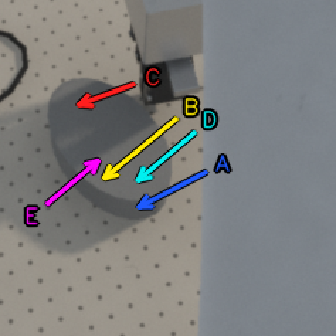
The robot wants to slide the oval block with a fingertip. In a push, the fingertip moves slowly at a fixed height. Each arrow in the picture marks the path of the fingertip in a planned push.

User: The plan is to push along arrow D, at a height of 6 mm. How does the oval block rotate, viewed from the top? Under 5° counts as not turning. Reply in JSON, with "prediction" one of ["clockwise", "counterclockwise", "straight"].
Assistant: {"prediction": "clockwise"}
